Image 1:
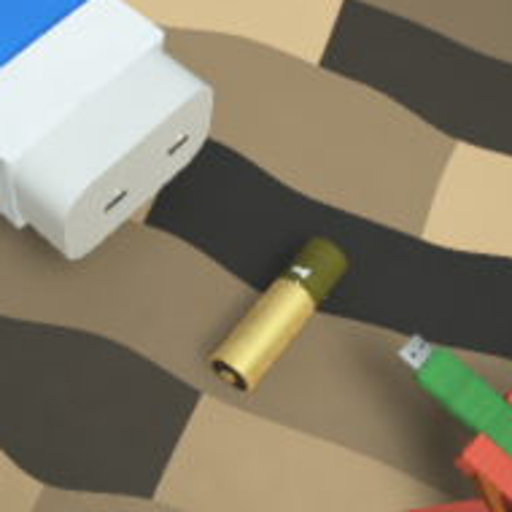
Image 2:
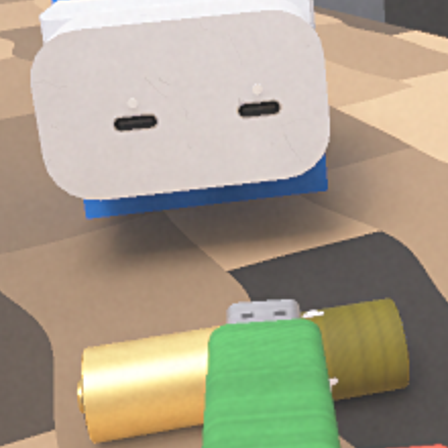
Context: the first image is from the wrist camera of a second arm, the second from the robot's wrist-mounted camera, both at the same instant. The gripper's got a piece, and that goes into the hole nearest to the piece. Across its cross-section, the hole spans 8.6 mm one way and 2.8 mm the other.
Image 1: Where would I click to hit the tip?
(406, 344)
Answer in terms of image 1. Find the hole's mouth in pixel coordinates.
(178, 145)
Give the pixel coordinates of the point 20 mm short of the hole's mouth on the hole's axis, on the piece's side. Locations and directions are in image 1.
(231, 187)
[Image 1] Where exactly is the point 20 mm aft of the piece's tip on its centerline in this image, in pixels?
(462, 393)
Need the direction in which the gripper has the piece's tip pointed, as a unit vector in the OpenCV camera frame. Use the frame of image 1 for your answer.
[-0.69, -0.61, 0.38]
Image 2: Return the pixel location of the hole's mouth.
(259, 109)
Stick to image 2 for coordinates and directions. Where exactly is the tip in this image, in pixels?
(263, 309)
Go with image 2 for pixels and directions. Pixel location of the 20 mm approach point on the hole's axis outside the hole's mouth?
(263, 137)
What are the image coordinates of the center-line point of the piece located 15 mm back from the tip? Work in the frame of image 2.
(267, 385)
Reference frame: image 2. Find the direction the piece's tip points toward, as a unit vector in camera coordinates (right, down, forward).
[-0.08, -0.26, 0.96]
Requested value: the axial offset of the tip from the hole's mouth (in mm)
84.6
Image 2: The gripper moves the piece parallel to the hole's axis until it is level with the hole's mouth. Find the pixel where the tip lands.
(244, 114)
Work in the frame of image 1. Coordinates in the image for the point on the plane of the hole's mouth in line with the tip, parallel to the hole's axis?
(170, 153)
